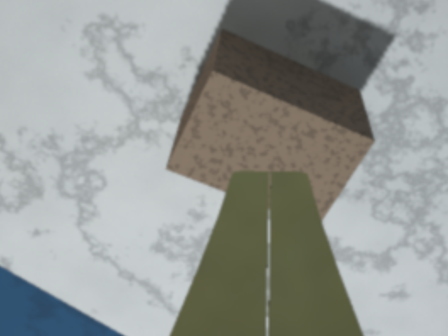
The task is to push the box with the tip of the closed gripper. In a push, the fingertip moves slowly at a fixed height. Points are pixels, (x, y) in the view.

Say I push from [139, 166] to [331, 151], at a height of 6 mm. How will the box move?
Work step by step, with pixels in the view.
In the view, it goes mostly right.
The center of mass is at [269, 127]. Projected to the push's height, it's at [269, 110].
The push's line passes below the center of mass.
Pushing right, below the center of mass, turns it counterclockwise.
Answer: It slides, and turns counterclockwise by about 25° (seen from above).
